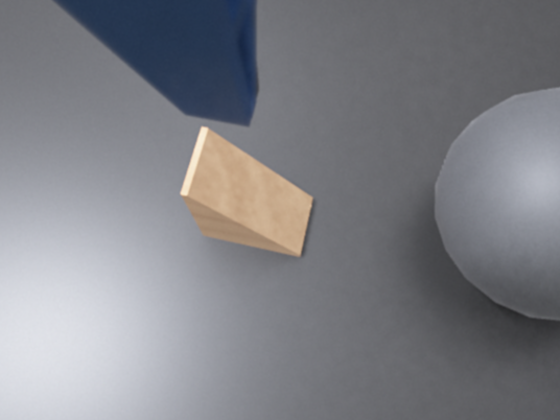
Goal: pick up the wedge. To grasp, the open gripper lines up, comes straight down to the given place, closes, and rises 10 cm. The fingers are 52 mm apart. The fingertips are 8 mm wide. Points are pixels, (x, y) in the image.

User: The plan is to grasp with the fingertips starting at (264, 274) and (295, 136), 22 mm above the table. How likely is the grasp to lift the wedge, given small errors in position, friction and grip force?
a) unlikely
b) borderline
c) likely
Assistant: a
